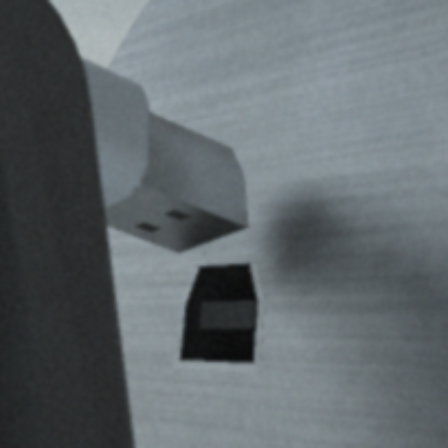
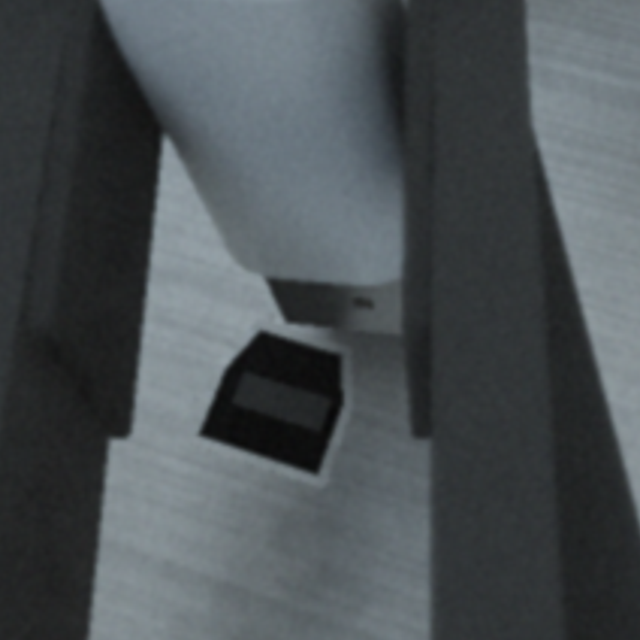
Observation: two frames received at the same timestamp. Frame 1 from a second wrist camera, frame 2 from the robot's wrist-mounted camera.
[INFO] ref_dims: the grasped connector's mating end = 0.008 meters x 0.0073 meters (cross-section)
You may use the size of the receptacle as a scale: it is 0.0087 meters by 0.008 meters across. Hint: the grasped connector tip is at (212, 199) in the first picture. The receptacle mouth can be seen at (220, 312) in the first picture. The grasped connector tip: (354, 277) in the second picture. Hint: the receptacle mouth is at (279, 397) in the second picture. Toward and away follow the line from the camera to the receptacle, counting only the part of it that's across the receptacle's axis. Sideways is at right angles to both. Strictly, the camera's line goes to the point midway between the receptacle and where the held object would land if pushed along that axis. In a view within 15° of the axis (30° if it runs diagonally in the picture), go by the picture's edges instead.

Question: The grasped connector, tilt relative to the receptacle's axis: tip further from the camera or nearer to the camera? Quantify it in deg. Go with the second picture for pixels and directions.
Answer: 0 deg

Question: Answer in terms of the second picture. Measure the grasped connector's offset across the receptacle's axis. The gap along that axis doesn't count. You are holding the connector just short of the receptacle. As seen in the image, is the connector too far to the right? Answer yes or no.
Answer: Yes

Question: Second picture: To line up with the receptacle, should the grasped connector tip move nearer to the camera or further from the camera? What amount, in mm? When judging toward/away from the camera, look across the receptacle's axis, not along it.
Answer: 3.5 mm nearer

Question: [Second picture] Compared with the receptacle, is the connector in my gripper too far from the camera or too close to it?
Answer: It's too far from the camera.

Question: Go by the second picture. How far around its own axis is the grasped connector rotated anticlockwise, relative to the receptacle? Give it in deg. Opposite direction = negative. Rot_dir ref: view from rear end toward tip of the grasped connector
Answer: 12

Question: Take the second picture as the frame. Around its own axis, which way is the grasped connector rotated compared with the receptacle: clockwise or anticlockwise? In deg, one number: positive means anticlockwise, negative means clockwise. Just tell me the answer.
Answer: 12
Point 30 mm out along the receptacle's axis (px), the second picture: (181, 224)
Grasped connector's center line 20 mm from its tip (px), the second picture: (310, 147)
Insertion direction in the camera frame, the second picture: [0.07, 0.53, 0.84]
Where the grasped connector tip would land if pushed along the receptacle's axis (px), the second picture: (363, 302)
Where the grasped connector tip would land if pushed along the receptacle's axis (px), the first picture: (255, 217)

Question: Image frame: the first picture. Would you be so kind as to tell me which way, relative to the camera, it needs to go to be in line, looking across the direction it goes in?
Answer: Away from the camera

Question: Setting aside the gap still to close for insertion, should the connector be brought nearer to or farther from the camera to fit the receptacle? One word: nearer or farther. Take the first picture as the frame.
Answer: farther
